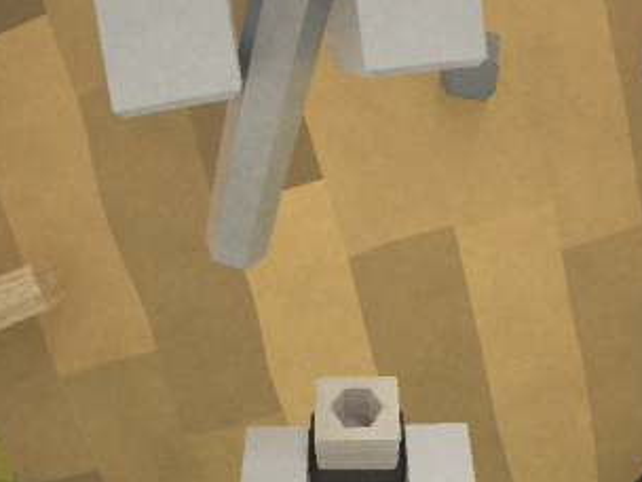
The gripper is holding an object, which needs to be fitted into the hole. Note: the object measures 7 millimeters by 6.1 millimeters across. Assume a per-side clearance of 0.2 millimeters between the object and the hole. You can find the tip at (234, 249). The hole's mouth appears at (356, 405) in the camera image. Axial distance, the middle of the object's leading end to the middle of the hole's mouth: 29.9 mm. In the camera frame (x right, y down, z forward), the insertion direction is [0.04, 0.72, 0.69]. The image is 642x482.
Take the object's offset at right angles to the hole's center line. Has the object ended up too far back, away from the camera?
Yes
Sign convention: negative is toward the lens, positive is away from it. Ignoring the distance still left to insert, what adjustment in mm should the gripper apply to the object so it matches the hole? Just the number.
-2.6
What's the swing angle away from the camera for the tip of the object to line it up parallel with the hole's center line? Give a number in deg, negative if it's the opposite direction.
-2
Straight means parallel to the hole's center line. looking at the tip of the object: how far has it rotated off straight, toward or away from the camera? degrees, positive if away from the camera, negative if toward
+2°
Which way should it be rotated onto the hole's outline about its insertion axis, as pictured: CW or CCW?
CCW
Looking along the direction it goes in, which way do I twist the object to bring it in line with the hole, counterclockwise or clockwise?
Twist it 7° counterclockwise.
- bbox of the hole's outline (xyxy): [331, 386, 381, 425]
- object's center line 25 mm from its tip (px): (278, 47)
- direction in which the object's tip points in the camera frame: [-0.24, 0.70, 0.67]
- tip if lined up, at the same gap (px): (354, 253)
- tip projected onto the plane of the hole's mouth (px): (265, 400)
